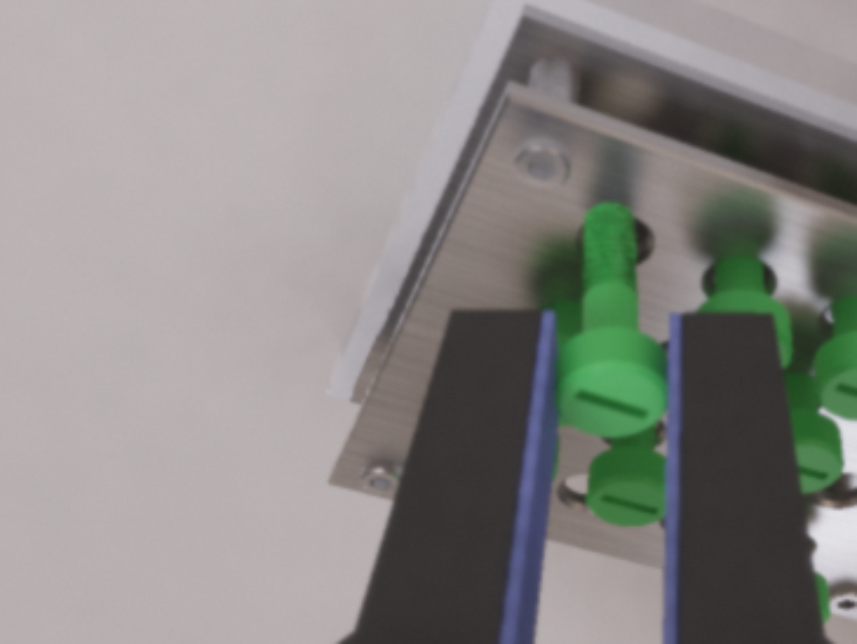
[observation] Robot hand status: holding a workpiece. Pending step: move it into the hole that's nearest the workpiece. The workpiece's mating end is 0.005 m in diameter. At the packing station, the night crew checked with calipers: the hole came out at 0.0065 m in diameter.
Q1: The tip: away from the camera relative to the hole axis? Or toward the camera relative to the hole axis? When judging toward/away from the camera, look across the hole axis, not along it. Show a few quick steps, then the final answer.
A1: Tip at [609, 220], hole at [615, 241]
Gap along the axis ≈ 0.3 mm
Pushed straight in, it lands at [609, 218]
Its miss has a component of 22.7 px toward the camera
Scale that way ≈ 7.49 px/mm
Offset = 22.7 / 7.49 = 3.0 mm
Answer: Toward
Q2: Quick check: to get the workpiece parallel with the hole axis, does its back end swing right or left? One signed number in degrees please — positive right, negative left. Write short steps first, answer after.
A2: Tip at [609, 220]
20 mm back along its center line: [612, 384]
If it were straight, that would be at [595, 386]
The difference has a component of 16.0 px right
At about 12.1 px/mm, that's 16.0 / 12.1 = 1.3 mm
Its back end leans asin(1.3 / 20) = 4° that way, so its tip points left
Answer: -4
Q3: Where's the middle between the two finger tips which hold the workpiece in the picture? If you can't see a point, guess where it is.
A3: [614, 352]
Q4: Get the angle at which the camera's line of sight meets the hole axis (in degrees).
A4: 44
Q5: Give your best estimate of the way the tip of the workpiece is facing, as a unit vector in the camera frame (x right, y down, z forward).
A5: [-0.06, -0.64, 0.77]
